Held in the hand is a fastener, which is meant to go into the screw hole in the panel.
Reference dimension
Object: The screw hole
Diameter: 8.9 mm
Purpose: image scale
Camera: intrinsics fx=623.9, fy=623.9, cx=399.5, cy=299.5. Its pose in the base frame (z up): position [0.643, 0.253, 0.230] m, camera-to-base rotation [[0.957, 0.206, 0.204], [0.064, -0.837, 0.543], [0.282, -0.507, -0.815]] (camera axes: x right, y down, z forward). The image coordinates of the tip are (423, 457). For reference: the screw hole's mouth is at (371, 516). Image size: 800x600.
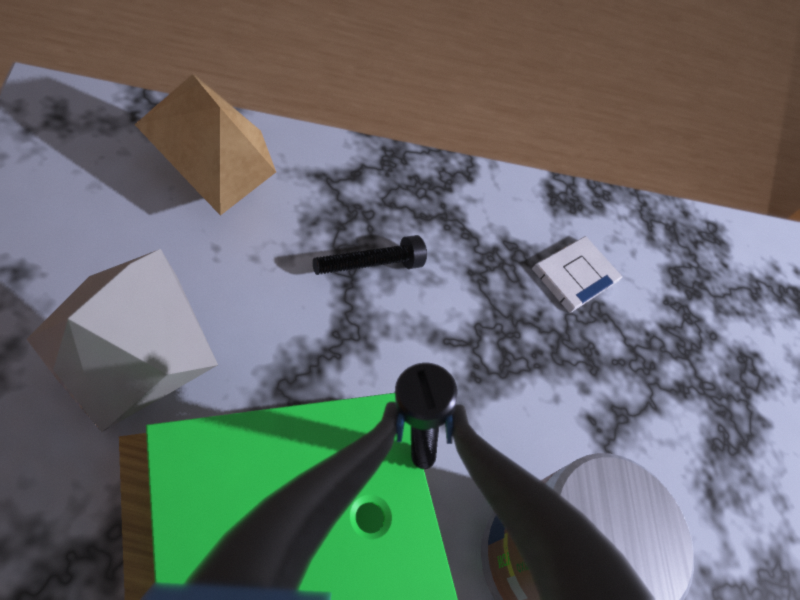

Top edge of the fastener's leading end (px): (423, 445)
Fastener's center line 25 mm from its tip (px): (424, 428)
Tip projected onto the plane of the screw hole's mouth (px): (422, 458)
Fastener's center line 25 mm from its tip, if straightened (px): (451, 430)
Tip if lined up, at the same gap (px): (372, 515)
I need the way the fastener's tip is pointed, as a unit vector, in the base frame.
[0.30, 0.01, -0.95]
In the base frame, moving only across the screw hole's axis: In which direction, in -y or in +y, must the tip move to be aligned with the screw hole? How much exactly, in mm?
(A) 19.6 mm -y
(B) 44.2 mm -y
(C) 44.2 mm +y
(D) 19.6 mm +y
A
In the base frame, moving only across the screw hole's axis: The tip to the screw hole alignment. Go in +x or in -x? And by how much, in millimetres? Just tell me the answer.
14.8 mm -x
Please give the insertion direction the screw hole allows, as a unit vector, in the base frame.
[0.00, 0.00, -1.00]
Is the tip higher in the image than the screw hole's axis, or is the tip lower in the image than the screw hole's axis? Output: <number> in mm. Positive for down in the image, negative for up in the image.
-18.5
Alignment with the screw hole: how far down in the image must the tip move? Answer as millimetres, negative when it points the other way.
18.5
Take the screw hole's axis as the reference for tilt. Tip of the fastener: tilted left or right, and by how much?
Right by 18°
